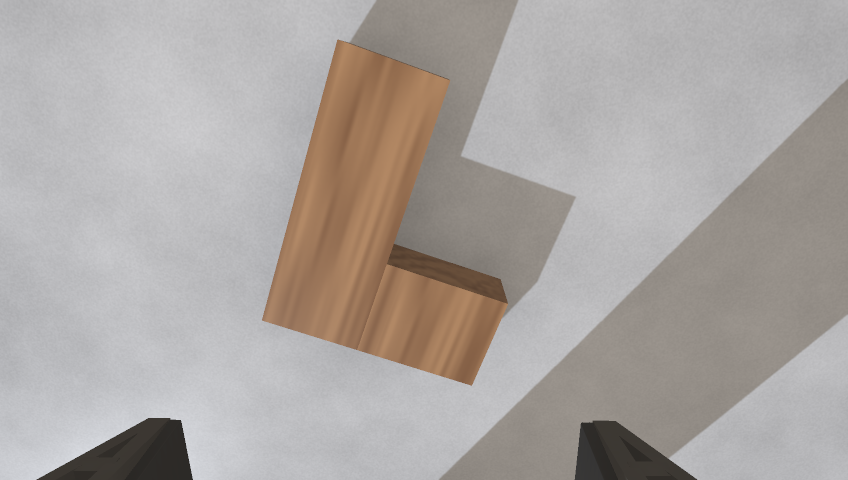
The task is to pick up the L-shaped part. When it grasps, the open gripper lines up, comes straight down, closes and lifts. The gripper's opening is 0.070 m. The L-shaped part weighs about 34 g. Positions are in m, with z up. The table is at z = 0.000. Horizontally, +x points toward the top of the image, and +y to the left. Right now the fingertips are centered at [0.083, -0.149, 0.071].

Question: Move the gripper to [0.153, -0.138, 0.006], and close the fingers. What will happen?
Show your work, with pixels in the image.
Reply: Open fingertips: [221, 57] and [491, 54]
Their height above the table: 0.006 m
Way in: clear.
The fingers overlap it by 0.011 m from their tips.
Width at the pads: 0.029 m
Once gripped, the pads press on it about 5° from head-on.
Weight: about 34 g
Center of mass: [378, 238], 0.047 m horizontally from the middle of where it's gripped
The pads can hold that.
Answer: It's held firmly, and lifts cleanly.

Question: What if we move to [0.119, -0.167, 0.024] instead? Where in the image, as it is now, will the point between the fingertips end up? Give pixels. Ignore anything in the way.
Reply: [470, 200]

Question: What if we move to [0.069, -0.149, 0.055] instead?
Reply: [390, 454]
